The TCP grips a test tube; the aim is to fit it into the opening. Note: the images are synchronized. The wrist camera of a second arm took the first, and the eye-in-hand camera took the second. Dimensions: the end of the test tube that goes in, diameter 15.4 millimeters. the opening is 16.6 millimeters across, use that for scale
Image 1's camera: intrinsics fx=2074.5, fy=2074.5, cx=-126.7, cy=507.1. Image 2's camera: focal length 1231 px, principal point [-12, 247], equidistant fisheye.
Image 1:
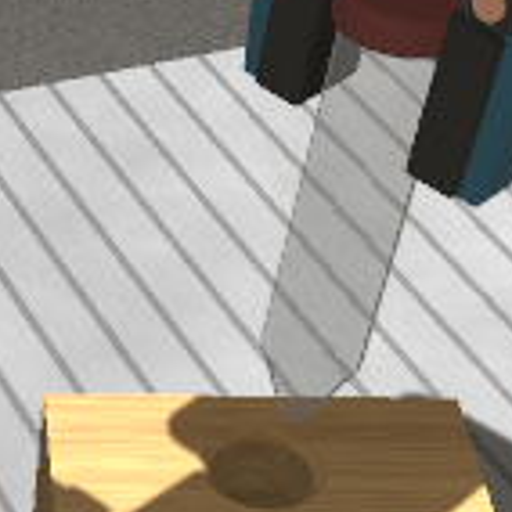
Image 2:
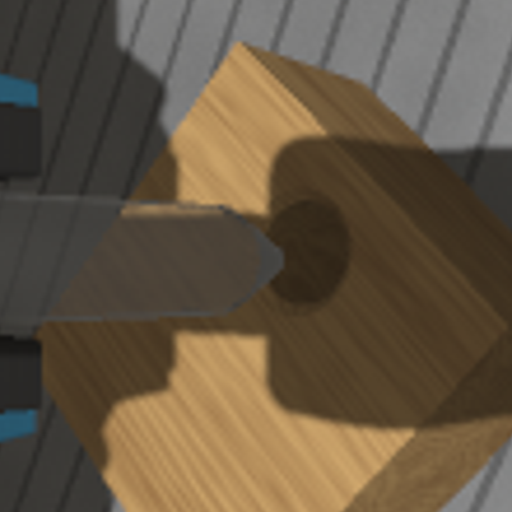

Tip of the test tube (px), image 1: [294, 415]
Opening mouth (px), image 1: [262, 466]
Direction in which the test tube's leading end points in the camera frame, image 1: [-0.05, 0.69, 0.72]
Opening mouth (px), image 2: [297, 252]
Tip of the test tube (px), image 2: [274, 260]
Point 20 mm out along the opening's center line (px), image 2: [218, 242]
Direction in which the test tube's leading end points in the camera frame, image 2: [0.76, 0.01, 0.65]
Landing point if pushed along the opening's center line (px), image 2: [312, 264]
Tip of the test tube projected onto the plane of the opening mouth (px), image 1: [284, 464]
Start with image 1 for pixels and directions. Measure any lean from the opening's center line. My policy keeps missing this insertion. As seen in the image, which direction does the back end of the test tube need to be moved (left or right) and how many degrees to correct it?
Left, 2.9 degrees
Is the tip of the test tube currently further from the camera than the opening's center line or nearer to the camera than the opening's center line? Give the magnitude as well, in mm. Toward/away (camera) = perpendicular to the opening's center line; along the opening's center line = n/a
Further, 1.4 mm
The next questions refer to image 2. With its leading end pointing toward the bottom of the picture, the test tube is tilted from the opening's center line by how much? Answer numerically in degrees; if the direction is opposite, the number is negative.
-3.6
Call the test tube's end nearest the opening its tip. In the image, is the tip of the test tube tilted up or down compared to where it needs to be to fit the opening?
up
